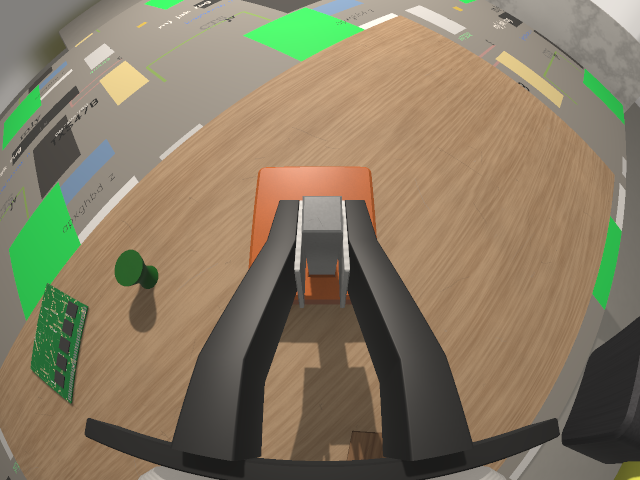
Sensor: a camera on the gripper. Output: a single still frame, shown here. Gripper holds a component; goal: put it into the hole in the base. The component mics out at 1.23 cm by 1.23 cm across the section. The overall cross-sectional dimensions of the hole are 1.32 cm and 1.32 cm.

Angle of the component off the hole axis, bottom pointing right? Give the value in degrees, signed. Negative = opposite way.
0
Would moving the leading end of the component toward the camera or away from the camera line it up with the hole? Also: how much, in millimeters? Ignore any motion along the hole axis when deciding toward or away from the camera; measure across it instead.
0 mm
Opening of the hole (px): (321, 263)
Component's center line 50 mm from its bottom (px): (322, 221)
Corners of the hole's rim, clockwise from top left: (308, 251), (335, 251), (335, 276), (308, 276)
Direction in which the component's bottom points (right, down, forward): [0.00, 0.34, 0.94]
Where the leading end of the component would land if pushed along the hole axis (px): (322, 263)
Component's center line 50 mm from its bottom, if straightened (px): (321, 221)
